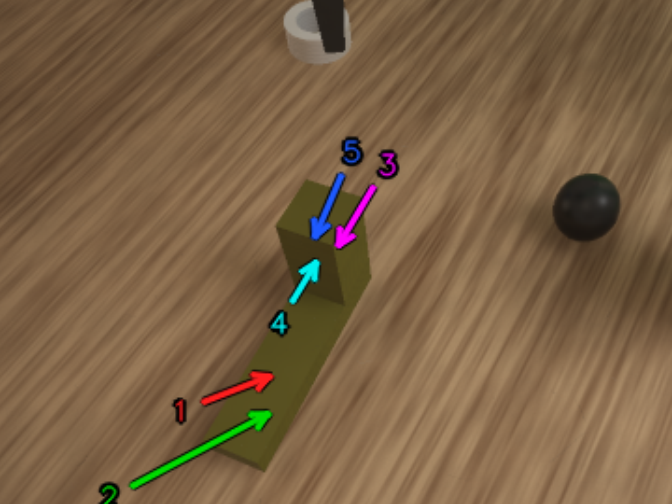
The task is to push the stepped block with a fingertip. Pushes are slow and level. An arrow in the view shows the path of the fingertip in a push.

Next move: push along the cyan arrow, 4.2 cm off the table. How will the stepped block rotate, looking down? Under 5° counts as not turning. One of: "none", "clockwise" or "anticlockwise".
none
